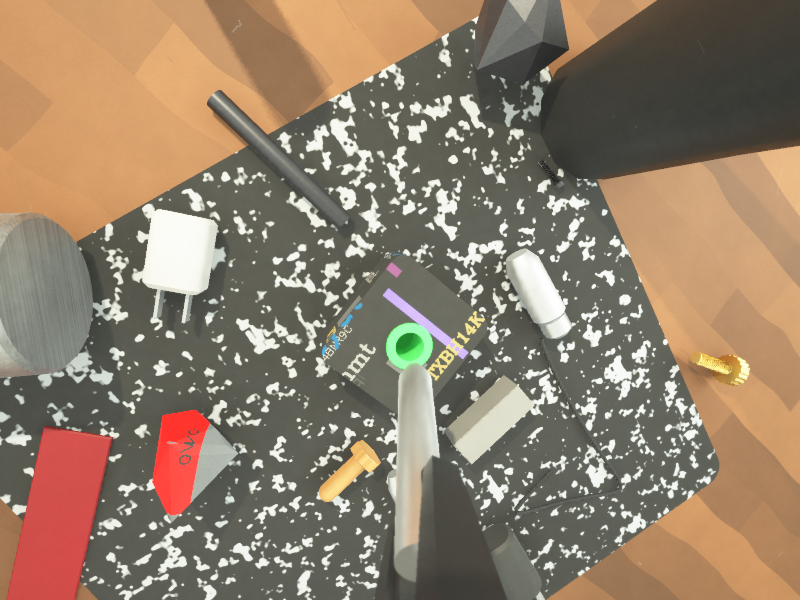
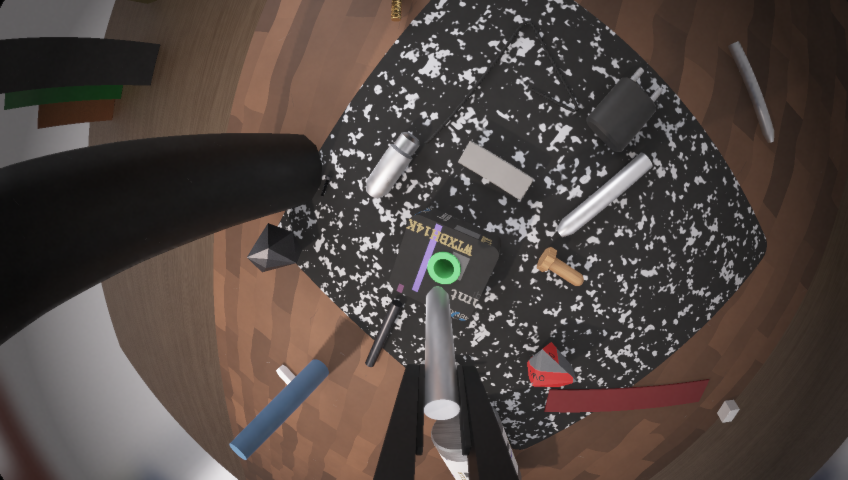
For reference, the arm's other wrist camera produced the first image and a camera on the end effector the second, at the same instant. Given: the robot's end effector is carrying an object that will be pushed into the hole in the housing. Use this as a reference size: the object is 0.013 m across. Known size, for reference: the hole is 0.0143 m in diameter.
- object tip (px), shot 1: (414, 369)
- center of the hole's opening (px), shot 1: (409, 346)
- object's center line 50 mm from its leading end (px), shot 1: (418, 454)
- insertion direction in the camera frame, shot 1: [-0.19, -0.15, 0.97]
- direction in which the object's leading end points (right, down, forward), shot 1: [0.01, -0.37, 0.93]
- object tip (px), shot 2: (437, 291)
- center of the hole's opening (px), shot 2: (443, 268)
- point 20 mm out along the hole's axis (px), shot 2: (436, 279)
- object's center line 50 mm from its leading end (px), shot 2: (439, 348)
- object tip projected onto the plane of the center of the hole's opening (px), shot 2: (448, 273)
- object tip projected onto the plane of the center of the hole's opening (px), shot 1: (401, 351)

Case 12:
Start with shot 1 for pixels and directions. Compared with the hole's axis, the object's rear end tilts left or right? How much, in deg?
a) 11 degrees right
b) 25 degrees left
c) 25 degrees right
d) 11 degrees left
d

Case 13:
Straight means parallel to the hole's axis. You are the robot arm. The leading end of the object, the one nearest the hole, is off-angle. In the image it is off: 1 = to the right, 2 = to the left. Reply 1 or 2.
1

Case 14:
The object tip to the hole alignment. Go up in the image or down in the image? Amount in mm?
up, 2.0 mm

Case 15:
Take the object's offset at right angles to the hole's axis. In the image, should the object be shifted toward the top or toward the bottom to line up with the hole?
Toward the top

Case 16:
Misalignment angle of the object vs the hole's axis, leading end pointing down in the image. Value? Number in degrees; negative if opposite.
-13

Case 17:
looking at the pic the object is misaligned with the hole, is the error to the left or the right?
to the left
